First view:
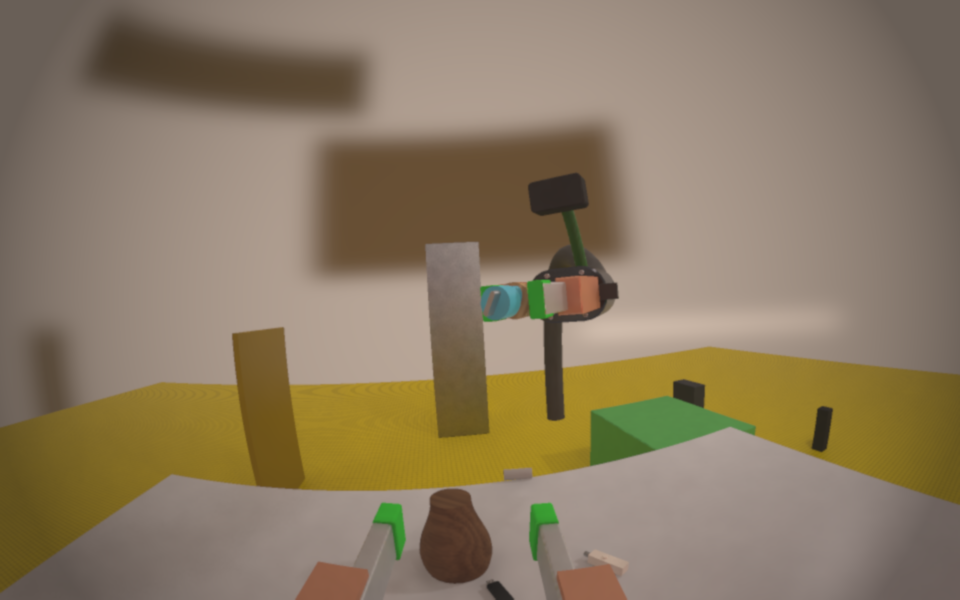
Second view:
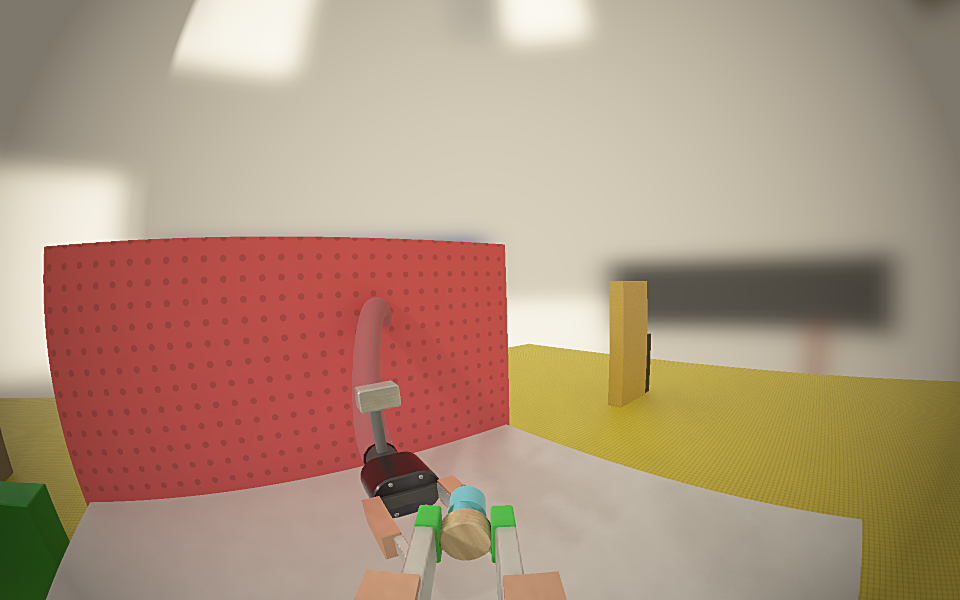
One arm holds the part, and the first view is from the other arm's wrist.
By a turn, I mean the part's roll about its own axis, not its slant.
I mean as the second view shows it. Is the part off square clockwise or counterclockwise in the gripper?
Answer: counterclockwise
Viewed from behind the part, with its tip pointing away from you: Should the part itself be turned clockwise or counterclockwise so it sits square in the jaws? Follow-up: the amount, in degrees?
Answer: clockwise, 28 degrees
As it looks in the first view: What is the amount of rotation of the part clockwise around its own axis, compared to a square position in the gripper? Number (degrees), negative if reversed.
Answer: 28
